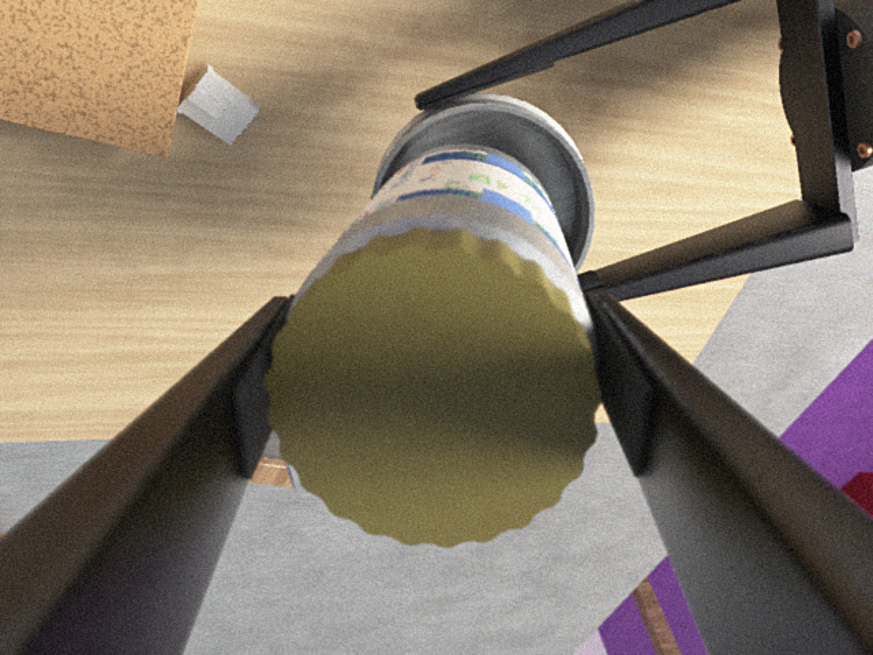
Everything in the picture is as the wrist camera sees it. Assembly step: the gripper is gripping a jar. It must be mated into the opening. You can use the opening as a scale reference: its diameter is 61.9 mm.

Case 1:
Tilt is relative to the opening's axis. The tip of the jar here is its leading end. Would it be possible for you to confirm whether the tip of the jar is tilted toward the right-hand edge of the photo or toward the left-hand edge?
It is tilted toward the right-hand edge.
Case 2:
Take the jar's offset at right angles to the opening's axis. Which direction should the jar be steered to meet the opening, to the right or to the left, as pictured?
It should be steered to the right.
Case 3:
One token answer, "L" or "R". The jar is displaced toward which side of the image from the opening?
L
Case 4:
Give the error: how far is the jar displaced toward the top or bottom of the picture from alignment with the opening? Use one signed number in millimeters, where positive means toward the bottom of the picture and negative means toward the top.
+4.5 mm
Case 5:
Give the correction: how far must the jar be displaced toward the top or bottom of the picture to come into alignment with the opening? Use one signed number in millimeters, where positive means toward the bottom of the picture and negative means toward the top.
-4.5 mm
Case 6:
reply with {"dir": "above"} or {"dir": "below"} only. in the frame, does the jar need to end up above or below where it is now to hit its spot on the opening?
{"dir": "above"}
